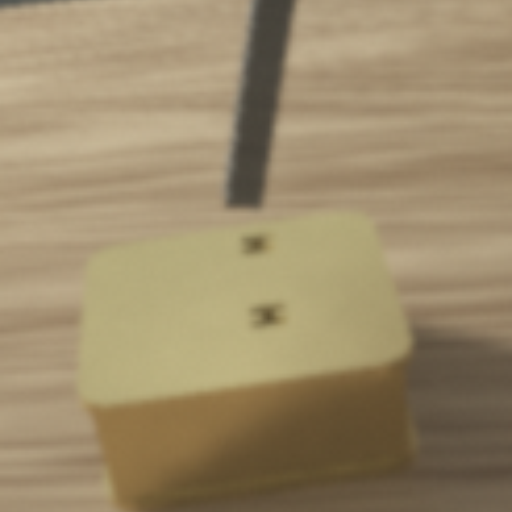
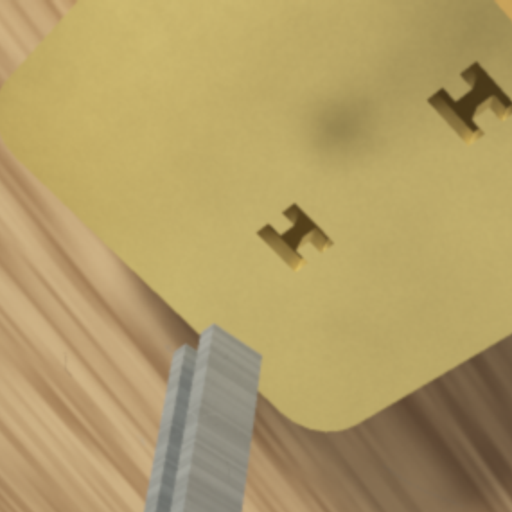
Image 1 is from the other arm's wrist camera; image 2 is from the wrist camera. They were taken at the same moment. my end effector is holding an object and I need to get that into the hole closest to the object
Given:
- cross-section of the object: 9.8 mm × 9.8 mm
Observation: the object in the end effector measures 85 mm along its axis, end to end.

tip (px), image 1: (242, 200)
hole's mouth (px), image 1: (268, 315)
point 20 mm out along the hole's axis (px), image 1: (259, 255)
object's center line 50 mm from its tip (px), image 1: (269, 22)
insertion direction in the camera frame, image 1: [0.08, 0.79, 0.60]
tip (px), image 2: (217, 354)
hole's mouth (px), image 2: (294, 238)
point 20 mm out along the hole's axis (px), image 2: (262, 301)
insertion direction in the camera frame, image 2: [0.33, -0.63, 0.70]
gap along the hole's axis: 0.0378 m
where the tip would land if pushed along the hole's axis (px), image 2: (284, 227)
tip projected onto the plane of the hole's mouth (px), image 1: (259, 316)

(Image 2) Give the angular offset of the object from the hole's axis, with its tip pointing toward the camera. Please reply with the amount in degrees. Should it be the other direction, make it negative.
5.3

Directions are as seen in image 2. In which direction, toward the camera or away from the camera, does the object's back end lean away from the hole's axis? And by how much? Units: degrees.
away, 5.3°

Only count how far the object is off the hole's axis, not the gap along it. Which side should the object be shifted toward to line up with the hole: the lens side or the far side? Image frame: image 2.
the far side

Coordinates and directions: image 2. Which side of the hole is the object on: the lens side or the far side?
the lens side

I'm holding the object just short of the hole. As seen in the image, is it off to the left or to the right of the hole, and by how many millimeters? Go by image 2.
To the left, 2.5 mm

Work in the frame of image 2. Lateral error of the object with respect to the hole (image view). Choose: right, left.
Left

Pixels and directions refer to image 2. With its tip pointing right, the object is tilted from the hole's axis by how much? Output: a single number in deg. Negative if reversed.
-13.9

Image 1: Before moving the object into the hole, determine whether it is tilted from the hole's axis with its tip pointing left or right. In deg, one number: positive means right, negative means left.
-14.8
